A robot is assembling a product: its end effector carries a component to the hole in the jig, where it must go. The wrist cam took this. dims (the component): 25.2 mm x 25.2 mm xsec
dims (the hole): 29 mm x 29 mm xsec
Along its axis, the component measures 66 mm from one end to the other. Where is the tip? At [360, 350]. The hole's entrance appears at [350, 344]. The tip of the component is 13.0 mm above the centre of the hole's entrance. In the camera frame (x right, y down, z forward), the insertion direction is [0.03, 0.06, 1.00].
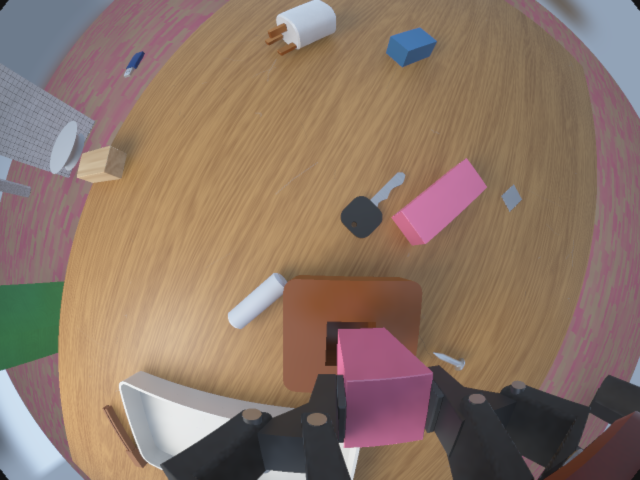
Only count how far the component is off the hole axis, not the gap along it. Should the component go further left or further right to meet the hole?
left

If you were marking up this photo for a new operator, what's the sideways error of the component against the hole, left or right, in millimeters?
Right, 4.7 mm

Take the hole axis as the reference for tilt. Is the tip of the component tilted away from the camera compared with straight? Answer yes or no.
yes

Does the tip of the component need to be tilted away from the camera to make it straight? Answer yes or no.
no

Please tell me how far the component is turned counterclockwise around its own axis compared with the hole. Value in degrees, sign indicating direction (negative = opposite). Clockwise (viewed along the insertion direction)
2

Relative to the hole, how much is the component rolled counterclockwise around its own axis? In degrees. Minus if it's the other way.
2

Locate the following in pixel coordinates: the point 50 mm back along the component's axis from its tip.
[378, 391]

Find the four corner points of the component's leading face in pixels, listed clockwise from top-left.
[337, 329], [384, 327], [382, 370], [337, 372]

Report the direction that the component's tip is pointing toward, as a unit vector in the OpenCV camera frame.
[0.04, 0.14, 0.99]

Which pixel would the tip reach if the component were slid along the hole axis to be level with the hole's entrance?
[358, 342]
